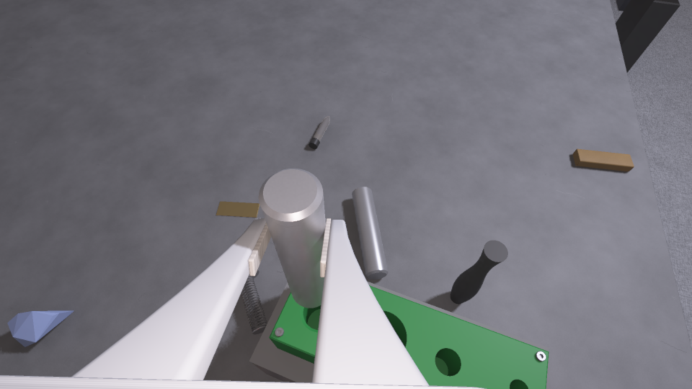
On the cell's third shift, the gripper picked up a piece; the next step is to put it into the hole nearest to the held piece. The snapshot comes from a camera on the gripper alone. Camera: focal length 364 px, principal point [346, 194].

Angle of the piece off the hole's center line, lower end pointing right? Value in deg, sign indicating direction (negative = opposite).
0
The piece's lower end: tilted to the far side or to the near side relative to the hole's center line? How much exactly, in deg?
Near side, 1°
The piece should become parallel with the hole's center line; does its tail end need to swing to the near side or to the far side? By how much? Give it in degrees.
Near side, 1°
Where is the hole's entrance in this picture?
[320, 311]
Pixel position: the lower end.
[311, 289]
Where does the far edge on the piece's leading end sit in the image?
[308, 274]
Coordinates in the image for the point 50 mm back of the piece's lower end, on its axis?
[303, 253]
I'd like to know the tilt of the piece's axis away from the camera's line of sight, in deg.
20°
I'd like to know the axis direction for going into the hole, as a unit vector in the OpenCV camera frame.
[0.00, 0.55, 0.84]
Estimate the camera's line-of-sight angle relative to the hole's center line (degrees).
16°
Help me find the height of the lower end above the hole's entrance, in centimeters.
4.2 cm
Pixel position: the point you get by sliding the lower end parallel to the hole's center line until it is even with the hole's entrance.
[316, 309]
